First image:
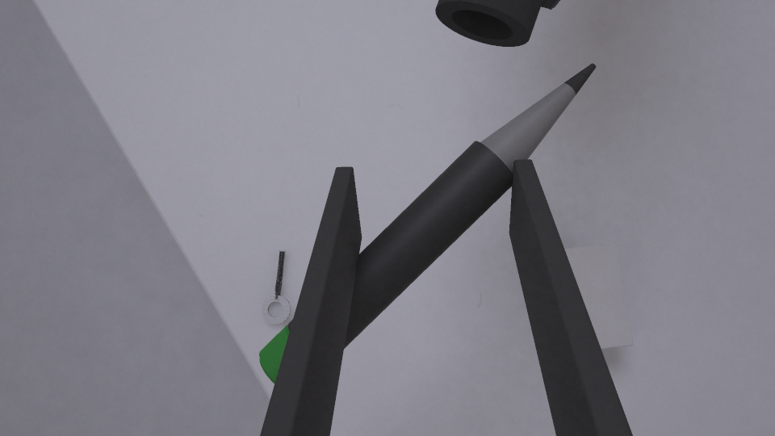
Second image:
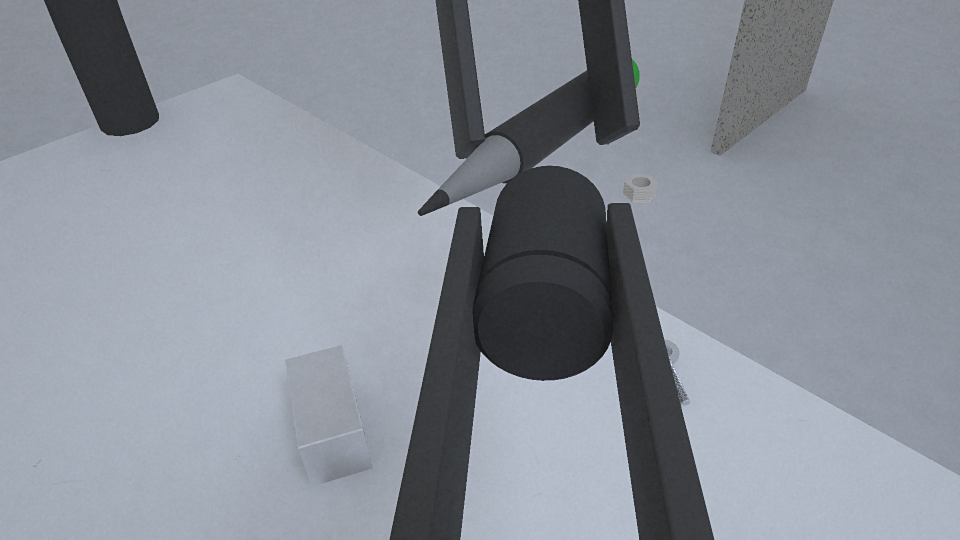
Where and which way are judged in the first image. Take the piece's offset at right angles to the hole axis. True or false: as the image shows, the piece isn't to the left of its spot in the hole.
True
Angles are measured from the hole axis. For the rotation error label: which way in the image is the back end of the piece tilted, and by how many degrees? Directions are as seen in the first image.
Left, 26°
